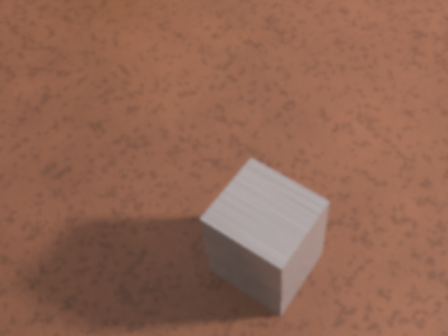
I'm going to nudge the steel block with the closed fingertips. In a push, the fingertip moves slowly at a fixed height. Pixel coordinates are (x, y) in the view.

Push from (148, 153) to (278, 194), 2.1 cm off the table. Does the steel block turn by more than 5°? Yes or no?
Yes
